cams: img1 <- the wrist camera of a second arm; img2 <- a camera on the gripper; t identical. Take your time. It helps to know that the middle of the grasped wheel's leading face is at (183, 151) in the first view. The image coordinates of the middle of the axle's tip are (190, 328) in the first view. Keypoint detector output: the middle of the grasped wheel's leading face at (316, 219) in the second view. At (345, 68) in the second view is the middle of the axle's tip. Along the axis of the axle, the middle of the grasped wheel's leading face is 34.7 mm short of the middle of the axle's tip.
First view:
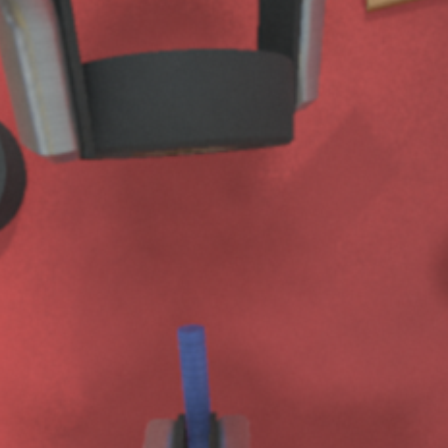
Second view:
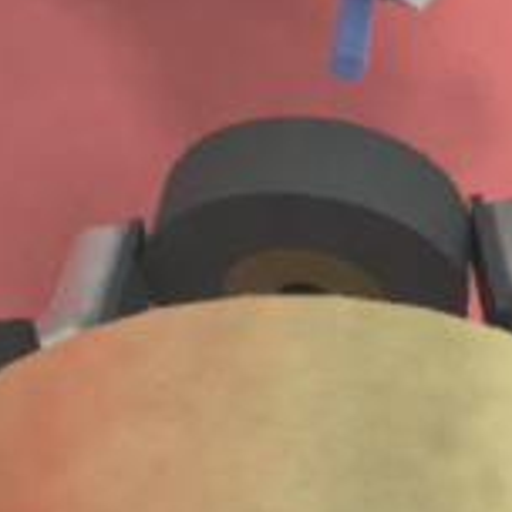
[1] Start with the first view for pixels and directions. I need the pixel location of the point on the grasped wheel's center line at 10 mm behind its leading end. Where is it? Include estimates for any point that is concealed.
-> (178, 91)
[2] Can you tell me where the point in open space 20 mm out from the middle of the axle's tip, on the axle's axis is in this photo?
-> (182, 232)
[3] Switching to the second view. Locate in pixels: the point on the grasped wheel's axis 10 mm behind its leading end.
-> (306, 280)
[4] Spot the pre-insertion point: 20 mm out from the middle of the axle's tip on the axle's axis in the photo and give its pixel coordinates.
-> (332, 155)
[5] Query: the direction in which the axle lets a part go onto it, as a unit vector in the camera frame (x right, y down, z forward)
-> [0.10, -0.71, 0.69]
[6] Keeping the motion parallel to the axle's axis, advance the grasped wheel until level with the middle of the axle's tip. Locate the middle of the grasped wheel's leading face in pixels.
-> (343, 56)
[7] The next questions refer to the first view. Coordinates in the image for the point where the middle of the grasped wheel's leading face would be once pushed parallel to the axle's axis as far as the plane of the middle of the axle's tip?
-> (198, 330)
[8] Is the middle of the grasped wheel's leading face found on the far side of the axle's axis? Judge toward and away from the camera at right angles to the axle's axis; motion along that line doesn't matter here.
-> no
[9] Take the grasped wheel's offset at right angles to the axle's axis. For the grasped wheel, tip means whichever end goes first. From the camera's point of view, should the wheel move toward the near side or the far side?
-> Toward the far side.
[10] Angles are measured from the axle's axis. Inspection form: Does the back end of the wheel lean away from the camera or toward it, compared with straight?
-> The back end leans 2° away from the camera.
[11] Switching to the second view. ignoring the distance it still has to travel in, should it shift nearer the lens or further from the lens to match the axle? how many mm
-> further from the lens, 2 mm
